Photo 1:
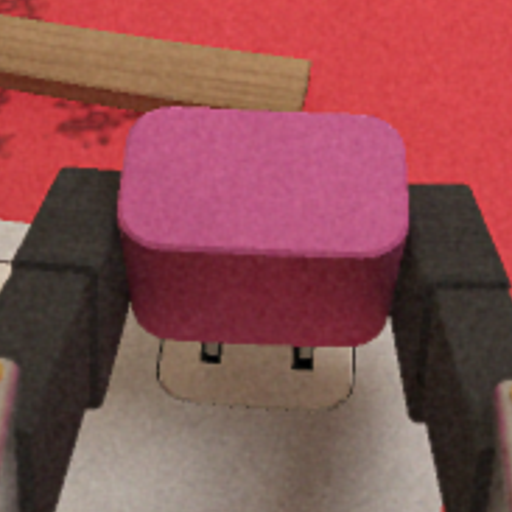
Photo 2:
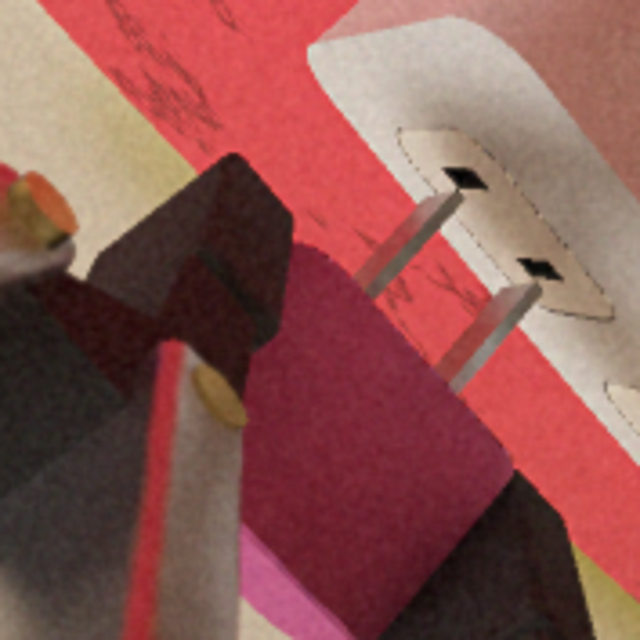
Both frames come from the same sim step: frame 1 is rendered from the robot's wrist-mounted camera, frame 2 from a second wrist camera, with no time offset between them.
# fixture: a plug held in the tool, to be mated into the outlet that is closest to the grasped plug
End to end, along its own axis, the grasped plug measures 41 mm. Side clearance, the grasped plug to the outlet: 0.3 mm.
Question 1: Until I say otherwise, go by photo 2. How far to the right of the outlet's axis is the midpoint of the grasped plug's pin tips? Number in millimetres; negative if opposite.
0

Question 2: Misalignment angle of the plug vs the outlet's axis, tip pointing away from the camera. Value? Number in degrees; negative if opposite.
10

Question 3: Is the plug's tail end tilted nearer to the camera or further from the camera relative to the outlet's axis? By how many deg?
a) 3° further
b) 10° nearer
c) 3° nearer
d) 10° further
b

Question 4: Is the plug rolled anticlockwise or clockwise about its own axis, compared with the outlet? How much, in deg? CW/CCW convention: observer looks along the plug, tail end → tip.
Anticlockwise, 2°

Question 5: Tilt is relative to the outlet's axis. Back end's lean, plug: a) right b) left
a

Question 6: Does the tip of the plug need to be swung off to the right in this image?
Yes.

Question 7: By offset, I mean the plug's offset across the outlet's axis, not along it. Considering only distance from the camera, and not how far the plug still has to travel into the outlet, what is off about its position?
It is too close to the camera
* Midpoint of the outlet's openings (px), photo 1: (258, 345)
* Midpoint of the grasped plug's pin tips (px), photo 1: (259, 337)
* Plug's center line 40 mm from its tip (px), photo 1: (264, 183)
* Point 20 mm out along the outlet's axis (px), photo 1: (261, 255)
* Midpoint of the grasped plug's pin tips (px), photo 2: (486, 242)
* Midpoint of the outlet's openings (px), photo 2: (502, 224)
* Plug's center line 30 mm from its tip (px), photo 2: (295, 455)
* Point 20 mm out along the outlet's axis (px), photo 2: (365, 360)
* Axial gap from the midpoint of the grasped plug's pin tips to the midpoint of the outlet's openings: 3 mm
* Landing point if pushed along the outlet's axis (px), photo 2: (504, 223)
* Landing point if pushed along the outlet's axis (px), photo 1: (258, 349)
